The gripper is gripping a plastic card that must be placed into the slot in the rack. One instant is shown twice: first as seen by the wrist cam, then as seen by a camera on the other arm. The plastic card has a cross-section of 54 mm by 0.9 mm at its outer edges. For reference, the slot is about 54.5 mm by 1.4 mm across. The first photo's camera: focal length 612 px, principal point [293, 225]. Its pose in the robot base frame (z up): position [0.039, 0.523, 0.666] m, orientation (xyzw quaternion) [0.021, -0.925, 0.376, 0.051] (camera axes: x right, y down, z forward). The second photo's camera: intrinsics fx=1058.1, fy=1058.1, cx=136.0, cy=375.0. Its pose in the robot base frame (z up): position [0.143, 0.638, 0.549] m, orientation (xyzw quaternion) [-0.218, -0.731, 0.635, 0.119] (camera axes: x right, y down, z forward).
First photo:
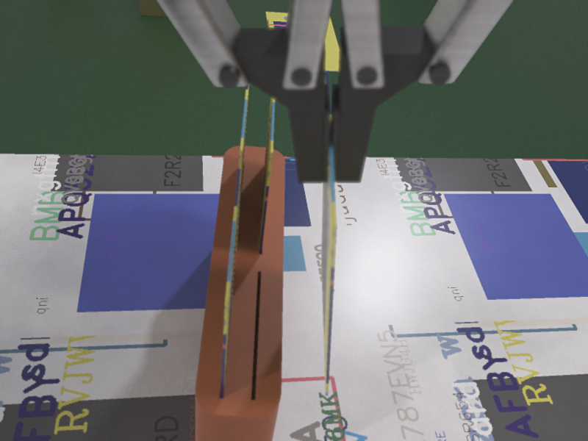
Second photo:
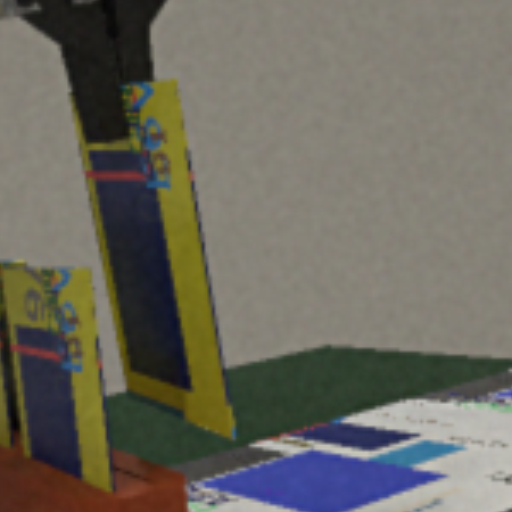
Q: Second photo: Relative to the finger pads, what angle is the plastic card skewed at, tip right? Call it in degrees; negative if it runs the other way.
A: 0
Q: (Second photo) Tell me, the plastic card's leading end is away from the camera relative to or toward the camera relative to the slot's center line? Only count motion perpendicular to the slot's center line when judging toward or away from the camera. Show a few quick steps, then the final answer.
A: The second photo: tip at [177, 416], slot at [102, 463]
The first photo: tip at [324, 322], slot at [256, 330]
Let g be the gap along the axis, d the offset away from the second photo's camera, and s the offset to the right in the second photo
s ≈ 20.9 mm
In the second photo it looks 9.9 mm out along the axis: 0.97 g + 0.24 d - 0.01 s = 9.9
In the first photo it looks 5.0 mm out along the axis: 0.57 g + 0.75 d - 0.33 s = 5.0
Solving: g = 8.0 mm, d = 9.8 mm
=> away
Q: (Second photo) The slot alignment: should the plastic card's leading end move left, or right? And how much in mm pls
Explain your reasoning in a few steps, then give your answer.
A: Tip at [177, 416], slot at [102, 463]
Gap along the axis ≈ 7.9 mm
Pushed straight in, it lands at [180, 445]
Its miss has a component of 79.9 px right
Scale that way ≈ 3.82 px/mm
Offset = 79.9 / 3.82 = 20.9 mm
=> 20.9 mm left
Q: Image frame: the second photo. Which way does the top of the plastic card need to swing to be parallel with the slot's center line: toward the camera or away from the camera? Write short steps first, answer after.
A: If it were straight, the plastic card would be seen about 78° from end-on
It's seen about 70° from end-on
Its top leans 78 - 70 = 8° toward the camera, so its tip points away from the camera
=> away
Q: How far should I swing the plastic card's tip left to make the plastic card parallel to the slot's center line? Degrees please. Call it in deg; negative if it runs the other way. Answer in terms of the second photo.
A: 5
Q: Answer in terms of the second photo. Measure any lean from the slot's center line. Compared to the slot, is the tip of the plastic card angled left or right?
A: Right.
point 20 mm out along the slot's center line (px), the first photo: [260, 295]
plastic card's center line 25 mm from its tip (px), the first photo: [325, 282]
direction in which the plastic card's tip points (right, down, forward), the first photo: [0.02, 0.64, 0.77]
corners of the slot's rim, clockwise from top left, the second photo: [58, 447], [62, 446], [153, 481], [148, 482]
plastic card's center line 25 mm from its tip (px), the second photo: [161, 326]
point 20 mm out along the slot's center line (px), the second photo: [93, 386]
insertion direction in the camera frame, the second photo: [0.10, 0.98, 0.16]
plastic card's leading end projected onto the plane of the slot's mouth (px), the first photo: [321, 335]
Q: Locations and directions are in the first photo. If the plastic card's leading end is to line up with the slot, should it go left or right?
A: left
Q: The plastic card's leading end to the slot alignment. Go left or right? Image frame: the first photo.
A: left
